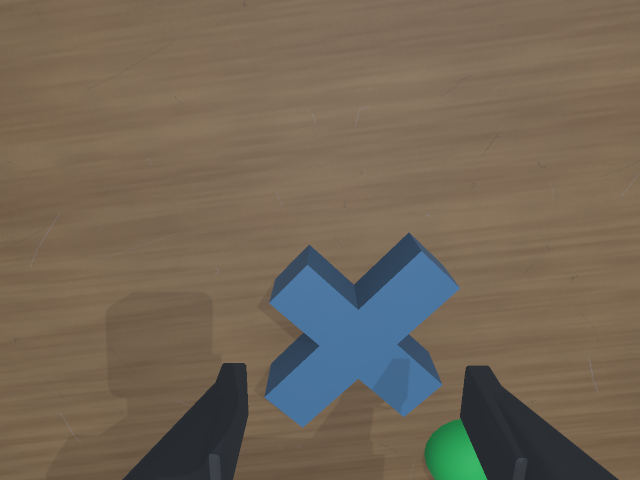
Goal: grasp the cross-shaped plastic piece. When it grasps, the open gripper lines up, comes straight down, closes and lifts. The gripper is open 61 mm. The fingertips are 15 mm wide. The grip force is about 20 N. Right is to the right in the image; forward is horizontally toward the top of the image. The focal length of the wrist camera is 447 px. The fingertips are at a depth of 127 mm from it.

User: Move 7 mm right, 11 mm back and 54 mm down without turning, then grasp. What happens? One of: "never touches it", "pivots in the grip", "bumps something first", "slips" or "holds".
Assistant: holds
